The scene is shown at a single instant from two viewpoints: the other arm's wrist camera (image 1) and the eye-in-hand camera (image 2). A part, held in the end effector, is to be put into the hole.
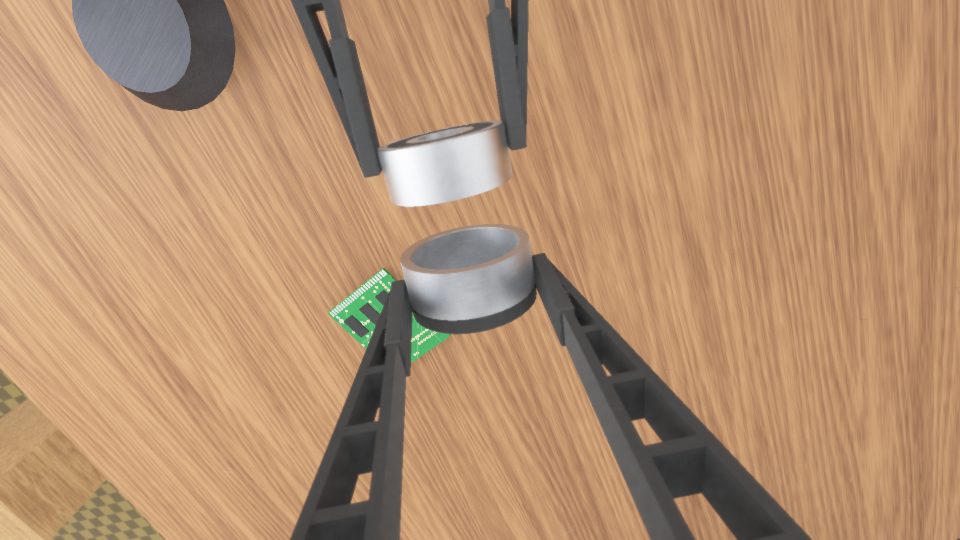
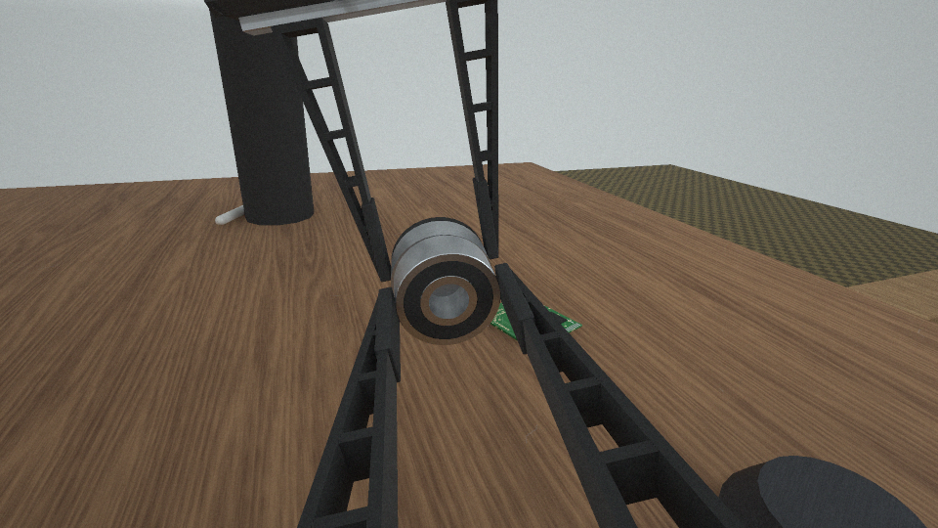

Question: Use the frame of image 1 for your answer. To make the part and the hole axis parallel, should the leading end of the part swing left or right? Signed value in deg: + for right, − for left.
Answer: -2

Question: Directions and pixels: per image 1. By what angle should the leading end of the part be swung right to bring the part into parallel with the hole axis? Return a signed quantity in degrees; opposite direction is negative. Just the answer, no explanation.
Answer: -2

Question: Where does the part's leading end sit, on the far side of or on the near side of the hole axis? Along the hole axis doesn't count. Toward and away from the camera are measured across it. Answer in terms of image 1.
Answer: near side

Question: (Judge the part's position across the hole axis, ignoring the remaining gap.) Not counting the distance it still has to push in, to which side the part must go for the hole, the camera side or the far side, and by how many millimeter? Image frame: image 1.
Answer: To the far side, 15.8 mm.
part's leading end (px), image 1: (451, 186)
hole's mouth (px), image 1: (464, 246)
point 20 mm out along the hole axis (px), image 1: (454, 196)
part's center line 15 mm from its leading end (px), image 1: (441, 141)
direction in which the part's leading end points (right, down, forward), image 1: [0.20, 0.91, 0.35]
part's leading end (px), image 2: (443, 280)
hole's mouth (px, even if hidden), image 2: (442, 282)
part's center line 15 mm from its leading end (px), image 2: (448, 298)
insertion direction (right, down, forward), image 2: [-0.14, -0.42, 0.90]
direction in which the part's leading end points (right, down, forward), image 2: [-0.17, -0.42, 0.89]
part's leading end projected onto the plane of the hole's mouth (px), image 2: (437, 253)
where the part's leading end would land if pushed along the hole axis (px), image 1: (465, 260)

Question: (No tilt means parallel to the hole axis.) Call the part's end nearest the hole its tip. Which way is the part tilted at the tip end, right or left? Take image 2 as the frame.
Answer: Left

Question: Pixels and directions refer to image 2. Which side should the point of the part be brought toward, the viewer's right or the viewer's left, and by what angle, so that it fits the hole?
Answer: The viewer's right, 2°
